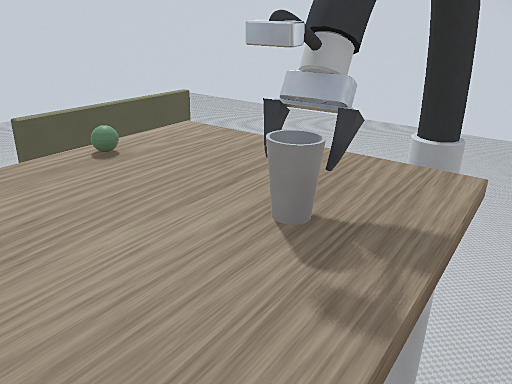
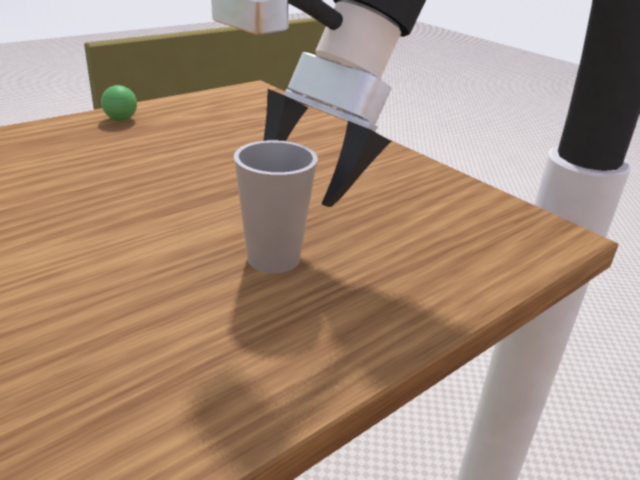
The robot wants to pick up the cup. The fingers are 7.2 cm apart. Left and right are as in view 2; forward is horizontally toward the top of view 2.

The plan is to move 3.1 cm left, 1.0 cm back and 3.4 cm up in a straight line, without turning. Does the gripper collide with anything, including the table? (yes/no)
yes
